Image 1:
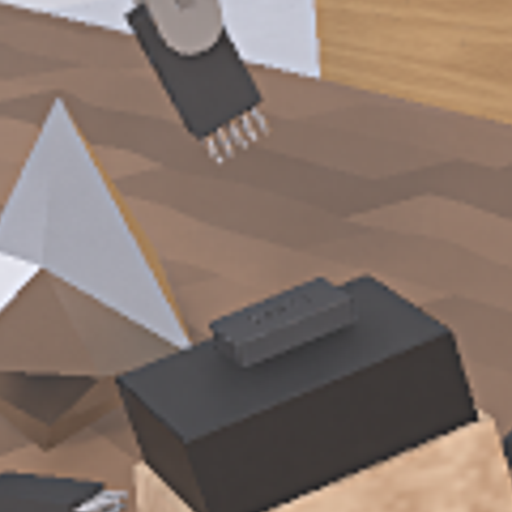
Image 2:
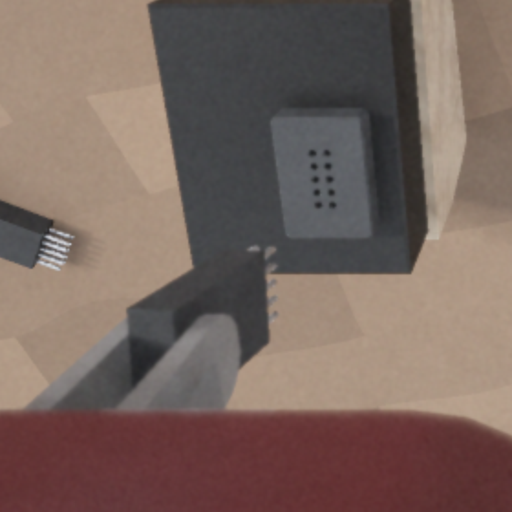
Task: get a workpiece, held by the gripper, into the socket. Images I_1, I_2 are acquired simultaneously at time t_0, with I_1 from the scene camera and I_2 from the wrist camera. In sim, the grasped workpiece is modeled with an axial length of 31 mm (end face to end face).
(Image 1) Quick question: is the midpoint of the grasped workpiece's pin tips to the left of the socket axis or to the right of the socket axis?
right
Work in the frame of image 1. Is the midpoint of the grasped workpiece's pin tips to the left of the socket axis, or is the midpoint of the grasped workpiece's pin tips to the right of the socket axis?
right
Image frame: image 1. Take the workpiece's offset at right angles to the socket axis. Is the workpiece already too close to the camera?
No
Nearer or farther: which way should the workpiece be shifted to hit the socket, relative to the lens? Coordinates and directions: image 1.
Nearer
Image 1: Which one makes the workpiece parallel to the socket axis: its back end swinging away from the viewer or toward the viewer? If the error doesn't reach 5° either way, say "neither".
away
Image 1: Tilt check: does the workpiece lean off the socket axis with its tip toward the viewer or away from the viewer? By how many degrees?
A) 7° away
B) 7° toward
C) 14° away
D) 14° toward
A
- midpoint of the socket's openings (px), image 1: (279, 309)
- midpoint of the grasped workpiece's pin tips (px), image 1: (241, 145)
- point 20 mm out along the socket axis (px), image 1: (246, 209)
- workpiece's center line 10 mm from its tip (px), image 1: (216, 98)
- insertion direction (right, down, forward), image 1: [0.23, 0.84, 0.49]
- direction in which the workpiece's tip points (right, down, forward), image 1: [0.36, 0.72, 0.59]
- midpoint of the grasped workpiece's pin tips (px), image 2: (266, 281)
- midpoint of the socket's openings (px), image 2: (322, 179)
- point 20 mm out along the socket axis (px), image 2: (286, 229)
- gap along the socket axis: 31.5 mm
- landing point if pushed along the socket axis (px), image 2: (325, 195)
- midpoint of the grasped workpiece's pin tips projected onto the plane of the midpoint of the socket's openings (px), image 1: (293, 303)
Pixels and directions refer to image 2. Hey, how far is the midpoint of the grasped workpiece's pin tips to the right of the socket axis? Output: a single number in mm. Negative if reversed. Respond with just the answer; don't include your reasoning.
0.2
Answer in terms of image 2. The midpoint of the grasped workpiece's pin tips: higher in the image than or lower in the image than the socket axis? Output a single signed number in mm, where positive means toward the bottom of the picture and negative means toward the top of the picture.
3.0
